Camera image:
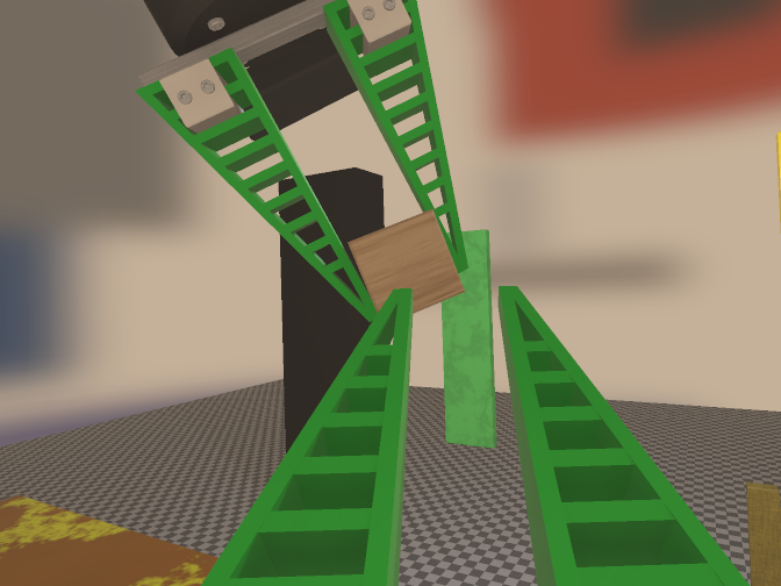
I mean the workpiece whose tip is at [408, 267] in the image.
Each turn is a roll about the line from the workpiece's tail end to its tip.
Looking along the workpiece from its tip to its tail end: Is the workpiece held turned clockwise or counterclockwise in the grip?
Clockwise
